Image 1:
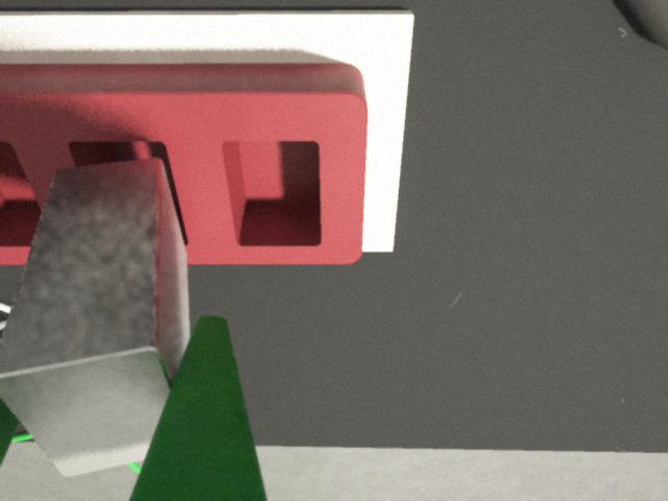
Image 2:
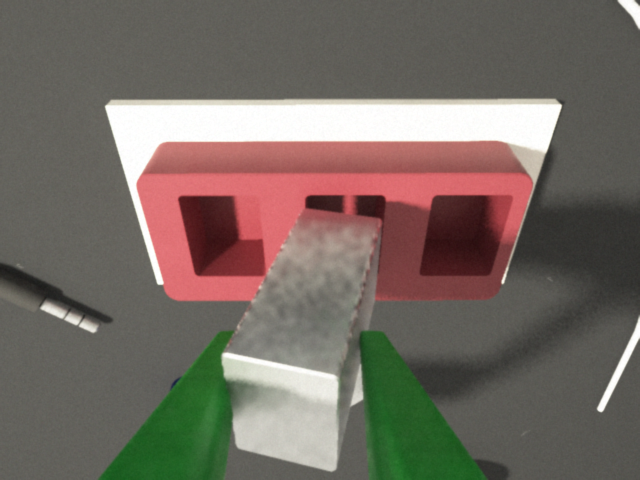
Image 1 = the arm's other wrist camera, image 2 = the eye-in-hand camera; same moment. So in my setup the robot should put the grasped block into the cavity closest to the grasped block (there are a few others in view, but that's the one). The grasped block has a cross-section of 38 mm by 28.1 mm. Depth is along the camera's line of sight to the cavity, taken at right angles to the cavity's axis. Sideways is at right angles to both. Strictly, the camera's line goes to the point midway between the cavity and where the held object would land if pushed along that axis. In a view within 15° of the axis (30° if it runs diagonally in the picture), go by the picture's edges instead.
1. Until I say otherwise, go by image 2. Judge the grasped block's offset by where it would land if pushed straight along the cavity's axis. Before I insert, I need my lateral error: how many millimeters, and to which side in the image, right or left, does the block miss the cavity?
2.0 mm, left
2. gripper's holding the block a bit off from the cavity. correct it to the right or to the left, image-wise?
to the right
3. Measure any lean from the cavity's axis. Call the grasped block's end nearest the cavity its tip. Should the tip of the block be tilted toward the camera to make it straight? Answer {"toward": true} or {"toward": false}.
{"toward": true}
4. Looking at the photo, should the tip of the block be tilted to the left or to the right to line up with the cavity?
To the left.
